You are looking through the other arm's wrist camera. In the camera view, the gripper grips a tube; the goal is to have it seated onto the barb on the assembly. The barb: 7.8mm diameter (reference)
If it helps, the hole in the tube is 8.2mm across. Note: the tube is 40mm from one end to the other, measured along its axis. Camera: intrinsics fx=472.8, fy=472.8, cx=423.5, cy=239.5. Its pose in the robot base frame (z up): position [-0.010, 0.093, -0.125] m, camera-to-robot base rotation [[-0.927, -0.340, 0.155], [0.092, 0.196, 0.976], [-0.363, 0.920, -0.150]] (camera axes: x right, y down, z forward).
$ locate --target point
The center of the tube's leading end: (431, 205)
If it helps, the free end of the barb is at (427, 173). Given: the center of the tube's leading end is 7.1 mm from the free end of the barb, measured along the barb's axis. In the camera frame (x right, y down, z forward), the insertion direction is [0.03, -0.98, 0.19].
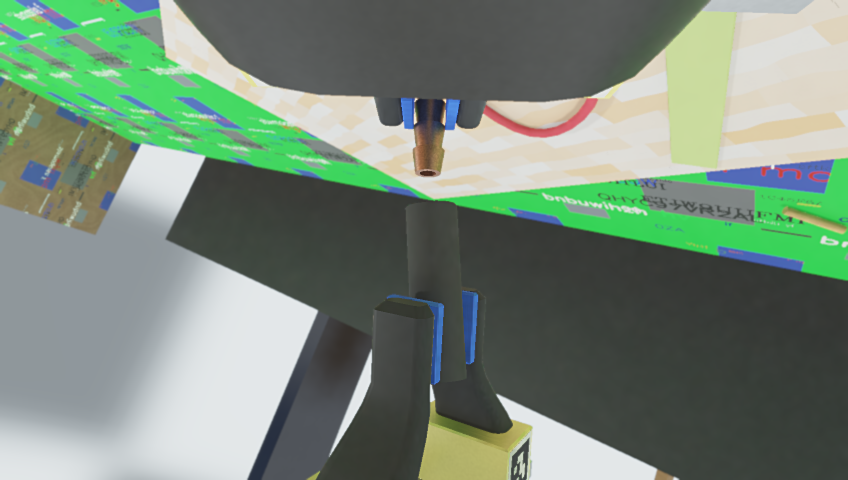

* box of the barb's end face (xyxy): [415, 169, 440, 177]
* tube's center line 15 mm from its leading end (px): (434, 268)
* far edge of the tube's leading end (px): (430, 211)
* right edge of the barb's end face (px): (440, 173)
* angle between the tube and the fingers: 14.4°
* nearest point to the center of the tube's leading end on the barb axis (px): (426, 202)
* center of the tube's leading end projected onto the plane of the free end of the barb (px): (432, 177)

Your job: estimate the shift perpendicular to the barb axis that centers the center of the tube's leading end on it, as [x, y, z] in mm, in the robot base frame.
[0.8, -2.7, 0.3]

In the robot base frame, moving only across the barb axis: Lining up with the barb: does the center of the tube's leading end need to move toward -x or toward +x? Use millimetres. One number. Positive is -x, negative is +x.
-0.8

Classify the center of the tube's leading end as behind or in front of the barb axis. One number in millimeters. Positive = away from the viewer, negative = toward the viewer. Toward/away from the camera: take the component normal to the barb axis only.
+2.6

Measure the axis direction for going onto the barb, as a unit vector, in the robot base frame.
[0.33, 0.00, -0.94]

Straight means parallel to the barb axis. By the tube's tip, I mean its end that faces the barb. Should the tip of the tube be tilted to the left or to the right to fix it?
The tip should be tilted to the right.

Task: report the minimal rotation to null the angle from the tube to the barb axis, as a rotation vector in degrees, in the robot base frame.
[3, 4, 1]

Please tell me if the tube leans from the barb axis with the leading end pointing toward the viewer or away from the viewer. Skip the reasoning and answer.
toward
